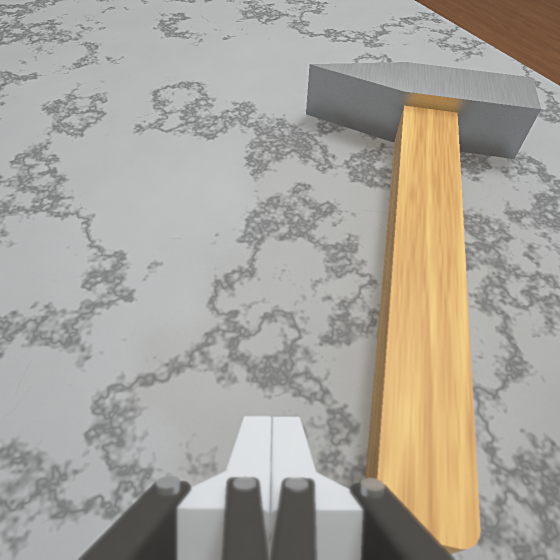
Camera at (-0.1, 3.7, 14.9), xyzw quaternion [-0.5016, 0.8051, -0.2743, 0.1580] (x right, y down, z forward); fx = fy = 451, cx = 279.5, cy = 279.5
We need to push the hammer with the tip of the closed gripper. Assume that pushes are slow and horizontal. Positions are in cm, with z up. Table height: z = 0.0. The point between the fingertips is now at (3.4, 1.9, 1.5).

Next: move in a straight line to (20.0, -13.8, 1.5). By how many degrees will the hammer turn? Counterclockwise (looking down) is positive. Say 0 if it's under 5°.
-37

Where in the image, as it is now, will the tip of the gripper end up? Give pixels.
(388, 65)

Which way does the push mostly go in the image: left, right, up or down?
up

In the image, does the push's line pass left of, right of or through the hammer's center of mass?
Left of it

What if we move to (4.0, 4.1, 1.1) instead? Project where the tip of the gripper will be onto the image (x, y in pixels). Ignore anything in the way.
(194, 470)

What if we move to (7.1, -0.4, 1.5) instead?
(285, 320)
